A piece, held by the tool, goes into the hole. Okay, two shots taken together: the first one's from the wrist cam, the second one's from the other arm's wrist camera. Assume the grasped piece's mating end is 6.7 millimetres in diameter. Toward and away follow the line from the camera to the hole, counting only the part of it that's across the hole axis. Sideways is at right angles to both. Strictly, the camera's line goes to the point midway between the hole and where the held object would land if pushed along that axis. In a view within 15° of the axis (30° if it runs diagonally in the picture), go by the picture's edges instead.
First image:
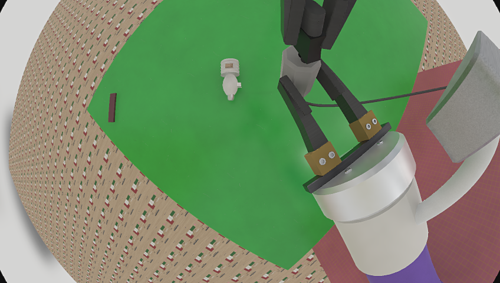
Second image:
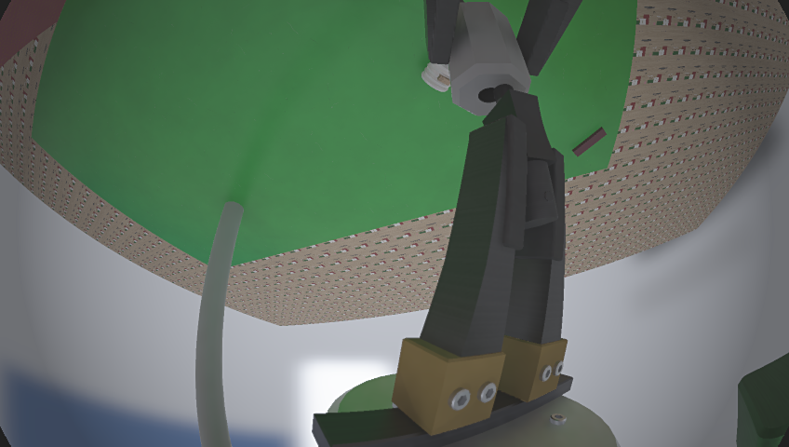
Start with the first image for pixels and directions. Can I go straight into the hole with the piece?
Not yet. Swing the piece's tail end 4 degrees to the right and 2 degrees further from the camera, pivoting on its tip. Move the piece 2 mm to the left and 5 mm further from the camera. Then push it straight in.
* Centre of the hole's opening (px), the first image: [303, 55]
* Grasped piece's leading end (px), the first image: [305, 59]
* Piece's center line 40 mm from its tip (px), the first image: [311, 10]
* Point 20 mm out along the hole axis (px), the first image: [308, 33]
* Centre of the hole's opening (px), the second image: [489, 95]
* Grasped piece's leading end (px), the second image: [503, 90]
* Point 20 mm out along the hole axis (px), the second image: [499, 147]
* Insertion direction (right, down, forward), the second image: [0.02, -0.97, 0.24]
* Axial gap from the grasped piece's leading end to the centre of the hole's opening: 1 mm
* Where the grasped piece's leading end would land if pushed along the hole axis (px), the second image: [502, 87]
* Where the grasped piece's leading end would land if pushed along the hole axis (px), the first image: [305, 61]
